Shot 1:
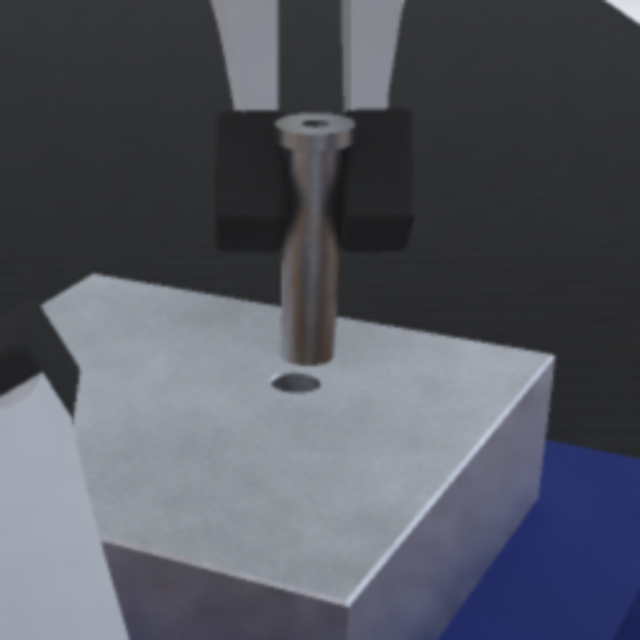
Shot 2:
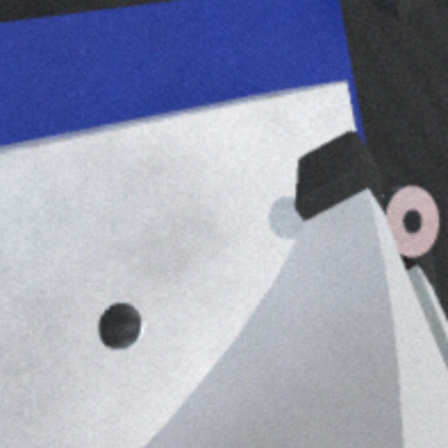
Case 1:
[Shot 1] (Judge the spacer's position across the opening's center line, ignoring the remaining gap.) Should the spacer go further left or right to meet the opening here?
left
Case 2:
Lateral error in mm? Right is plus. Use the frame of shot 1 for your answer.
1.4 mm
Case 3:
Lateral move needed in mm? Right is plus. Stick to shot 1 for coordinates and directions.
-1.4 mm
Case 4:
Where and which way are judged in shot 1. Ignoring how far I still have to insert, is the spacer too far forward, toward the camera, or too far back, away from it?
It's too far forward.
